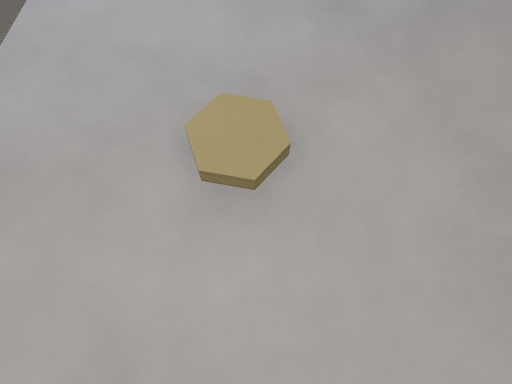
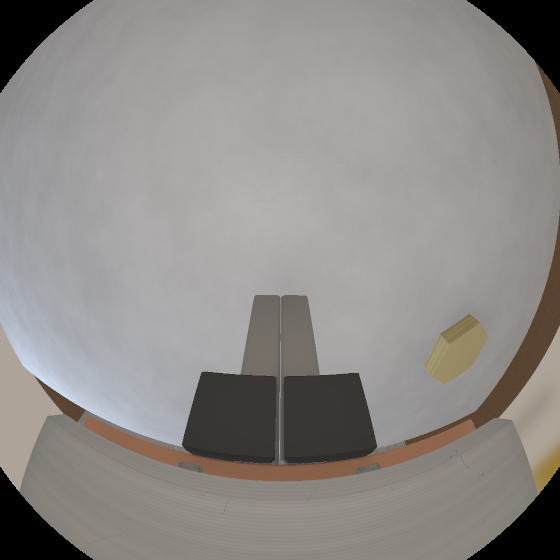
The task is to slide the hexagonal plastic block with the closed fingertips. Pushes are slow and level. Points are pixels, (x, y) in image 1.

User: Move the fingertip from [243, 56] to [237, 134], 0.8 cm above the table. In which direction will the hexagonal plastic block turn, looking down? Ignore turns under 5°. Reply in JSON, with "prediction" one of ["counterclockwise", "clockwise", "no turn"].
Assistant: {"prediction": "no turn"}
